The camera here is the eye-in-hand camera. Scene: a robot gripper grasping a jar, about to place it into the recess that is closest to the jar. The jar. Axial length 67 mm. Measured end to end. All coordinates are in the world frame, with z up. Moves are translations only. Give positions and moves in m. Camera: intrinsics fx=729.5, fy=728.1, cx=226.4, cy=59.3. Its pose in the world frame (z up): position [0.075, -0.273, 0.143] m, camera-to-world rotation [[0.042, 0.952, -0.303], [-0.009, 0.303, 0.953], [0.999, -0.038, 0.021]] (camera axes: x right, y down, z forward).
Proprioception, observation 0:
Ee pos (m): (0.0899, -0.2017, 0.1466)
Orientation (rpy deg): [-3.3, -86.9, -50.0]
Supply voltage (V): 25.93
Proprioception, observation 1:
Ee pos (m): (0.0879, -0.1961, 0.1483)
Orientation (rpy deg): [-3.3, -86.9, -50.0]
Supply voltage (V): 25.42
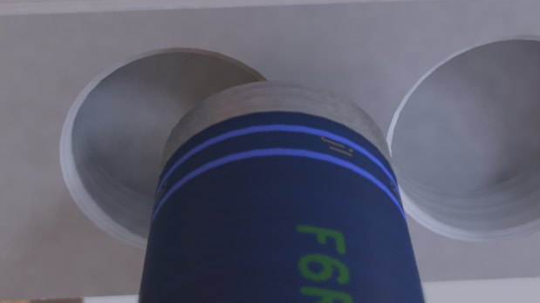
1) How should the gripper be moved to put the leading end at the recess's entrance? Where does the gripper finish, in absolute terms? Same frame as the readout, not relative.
(0.0859, -0.1921, 0.1353)
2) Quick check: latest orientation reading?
[-3.3, -86.9, -50.0]
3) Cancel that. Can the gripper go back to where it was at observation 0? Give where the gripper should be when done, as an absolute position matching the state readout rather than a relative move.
(0.0899, -0.2017, 0.1466)
